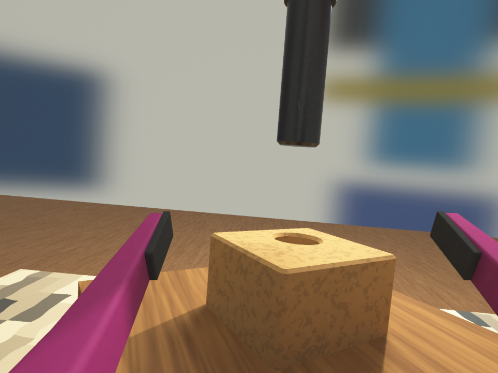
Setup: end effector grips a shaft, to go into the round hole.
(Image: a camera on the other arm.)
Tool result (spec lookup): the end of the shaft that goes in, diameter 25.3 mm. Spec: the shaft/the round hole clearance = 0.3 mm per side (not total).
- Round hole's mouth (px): [297, 238]
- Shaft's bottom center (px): [297, 146]
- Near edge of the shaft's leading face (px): [297, 145]
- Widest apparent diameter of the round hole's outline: 46 px
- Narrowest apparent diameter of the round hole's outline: 10 px
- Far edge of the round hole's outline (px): [297, 233]
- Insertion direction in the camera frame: [-0.08, 0.99, 0.08]
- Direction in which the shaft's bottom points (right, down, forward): [-0.07, 0.99, 0.10]
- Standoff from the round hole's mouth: 52.7 mm
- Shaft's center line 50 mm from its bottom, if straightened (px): [305, 59]
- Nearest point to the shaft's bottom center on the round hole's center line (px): [305, 145]
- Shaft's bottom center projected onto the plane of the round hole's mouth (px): [289, 233]
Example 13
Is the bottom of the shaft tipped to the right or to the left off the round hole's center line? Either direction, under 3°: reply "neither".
neither
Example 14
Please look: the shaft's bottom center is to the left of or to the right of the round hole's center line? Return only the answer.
Left
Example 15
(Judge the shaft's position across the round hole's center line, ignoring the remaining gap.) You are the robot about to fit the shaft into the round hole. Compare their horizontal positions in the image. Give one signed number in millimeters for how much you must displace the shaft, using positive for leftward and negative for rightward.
-4.4 mm
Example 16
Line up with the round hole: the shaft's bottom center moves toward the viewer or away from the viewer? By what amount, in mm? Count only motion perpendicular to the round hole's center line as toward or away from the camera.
Can't tell exactly from this view: somewhere between 21.0 mm toward and 9.0 mm toward. A closer look or another angle would help.
